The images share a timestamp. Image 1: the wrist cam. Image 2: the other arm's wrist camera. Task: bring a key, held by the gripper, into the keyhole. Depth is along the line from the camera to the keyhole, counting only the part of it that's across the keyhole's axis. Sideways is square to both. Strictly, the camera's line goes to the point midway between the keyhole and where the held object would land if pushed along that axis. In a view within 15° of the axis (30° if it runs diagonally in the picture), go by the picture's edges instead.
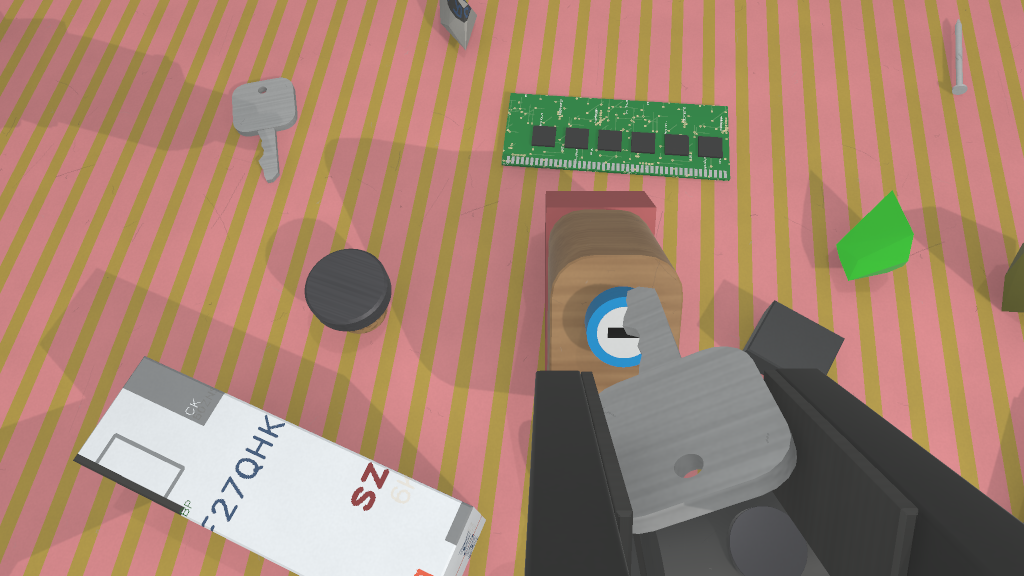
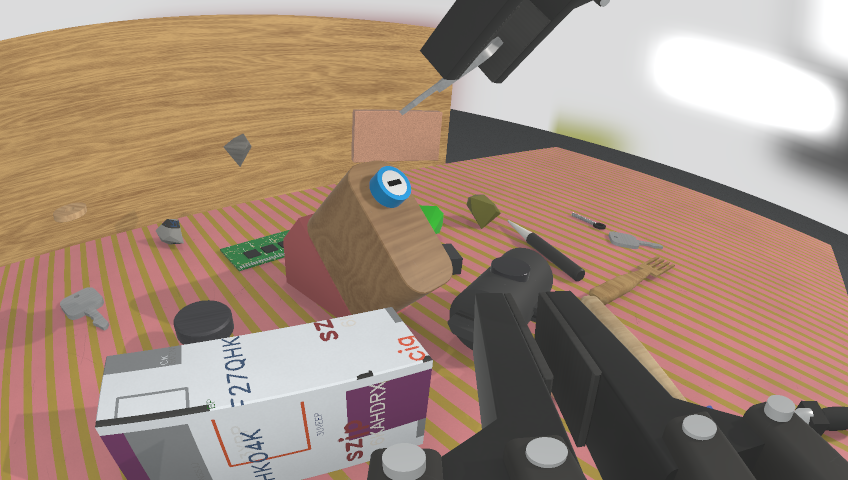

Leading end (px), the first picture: (635, 293)
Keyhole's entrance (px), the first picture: (625, 332)
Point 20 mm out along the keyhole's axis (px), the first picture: (636, 369)
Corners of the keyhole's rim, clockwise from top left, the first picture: (608, 327), (642, 327), (642, 338), (607, 337)
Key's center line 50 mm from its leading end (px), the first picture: (695, 482)
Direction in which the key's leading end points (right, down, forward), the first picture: [0.00, -0.49, 0.87]
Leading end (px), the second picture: (401, 112)
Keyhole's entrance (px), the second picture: (394, 182)
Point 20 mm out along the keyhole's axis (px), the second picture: (418, 159)
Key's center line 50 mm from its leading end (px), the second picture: (487, 50)
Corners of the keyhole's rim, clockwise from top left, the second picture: (386, 181), (399, 178), (402, 183), (389, 186)
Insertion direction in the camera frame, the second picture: [-0.58, 0.43, 0.69]
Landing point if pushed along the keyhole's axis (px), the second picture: (370, 148)
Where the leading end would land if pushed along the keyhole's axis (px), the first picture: (619, 253)
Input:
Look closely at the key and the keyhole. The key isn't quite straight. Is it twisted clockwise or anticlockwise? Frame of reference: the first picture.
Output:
anticlockwise
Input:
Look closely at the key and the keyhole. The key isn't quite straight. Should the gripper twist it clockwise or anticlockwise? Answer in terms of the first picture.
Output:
clockwise
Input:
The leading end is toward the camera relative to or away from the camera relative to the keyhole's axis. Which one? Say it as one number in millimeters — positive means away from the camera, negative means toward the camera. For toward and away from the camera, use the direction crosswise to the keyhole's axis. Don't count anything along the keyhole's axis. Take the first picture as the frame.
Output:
-20
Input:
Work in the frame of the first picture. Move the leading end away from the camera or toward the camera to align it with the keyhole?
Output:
Away
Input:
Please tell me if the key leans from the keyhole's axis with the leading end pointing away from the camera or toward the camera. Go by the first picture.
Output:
Toward
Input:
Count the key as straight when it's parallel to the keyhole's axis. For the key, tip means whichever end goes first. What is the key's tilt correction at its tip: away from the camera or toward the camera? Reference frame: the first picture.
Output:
The tip needs 9° away from the camera.
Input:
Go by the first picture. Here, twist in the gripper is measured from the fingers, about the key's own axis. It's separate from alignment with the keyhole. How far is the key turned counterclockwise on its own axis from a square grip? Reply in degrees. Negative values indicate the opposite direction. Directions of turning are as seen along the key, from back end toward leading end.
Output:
26
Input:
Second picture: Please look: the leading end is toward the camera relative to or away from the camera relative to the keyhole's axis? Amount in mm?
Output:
Away, 7 mm
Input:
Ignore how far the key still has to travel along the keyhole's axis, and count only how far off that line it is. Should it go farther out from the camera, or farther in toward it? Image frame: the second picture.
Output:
Farther in toward the camera, 7 mm.
